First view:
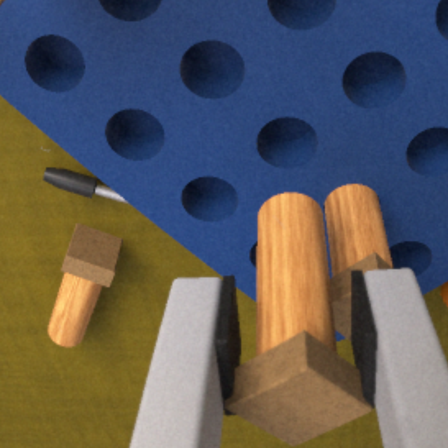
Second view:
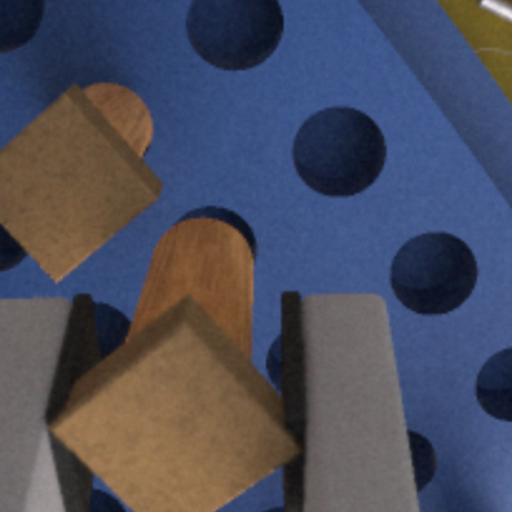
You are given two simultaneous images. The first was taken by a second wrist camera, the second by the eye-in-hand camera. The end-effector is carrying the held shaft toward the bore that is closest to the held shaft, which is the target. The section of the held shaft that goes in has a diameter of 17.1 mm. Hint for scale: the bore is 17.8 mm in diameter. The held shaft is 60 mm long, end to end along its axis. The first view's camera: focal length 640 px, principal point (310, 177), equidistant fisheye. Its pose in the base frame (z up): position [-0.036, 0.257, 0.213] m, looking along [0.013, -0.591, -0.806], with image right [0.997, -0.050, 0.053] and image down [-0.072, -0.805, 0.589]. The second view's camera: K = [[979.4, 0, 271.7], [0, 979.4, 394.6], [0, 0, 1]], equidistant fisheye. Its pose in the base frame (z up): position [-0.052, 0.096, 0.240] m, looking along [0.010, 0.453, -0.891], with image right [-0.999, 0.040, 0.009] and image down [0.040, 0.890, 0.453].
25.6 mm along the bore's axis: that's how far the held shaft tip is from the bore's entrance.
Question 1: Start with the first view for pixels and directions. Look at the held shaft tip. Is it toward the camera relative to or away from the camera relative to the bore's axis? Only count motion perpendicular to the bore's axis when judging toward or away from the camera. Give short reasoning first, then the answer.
The first view: tip at (290, 215), bore at (287, 143)
The second view: tip at (203, 264), bore at (211, 249)
Let g be the gap along the axis, d the offset away from the first view's camera, and s the offset to the right in the first view
s ≈ 0.0 mm
In the first view it looks 19.0 mm out along the axis: 0.55 g + 0.84 d = 19.0
In the second view it looks 2.6 mm out along the axis: 0.32 g - 0.93 d + 0.16 s = 2.6
Solving: g = 25.4 mm, d = 6.0 mm
=> away
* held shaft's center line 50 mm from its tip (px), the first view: (297, 370)
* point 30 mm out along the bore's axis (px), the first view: (289, 208)
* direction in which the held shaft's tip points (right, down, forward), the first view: [-0.05, -0.59, 0.81]
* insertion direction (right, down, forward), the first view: [-0.05, -0.59, 0.81]
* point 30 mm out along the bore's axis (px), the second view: (202, 306)
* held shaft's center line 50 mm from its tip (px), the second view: (180, 399)
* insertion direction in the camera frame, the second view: [-0.01, -0.45, 0.89]
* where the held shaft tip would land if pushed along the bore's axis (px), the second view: (210, 220)
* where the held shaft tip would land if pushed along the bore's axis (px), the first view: (288, 160)
